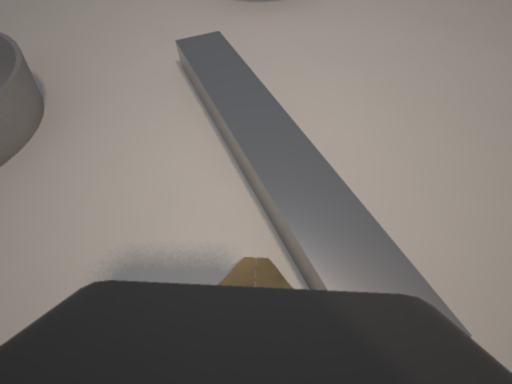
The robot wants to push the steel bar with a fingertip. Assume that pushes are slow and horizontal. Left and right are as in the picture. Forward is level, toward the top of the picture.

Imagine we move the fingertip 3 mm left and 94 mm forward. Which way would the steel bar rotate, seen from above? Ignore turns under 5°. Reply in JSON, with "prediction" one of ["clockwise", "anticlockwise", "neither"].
{"prediction": "neither"}

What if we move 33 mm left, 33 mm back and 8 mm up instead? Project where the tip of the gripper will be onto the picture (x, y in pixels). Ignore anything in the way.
(175, 337)
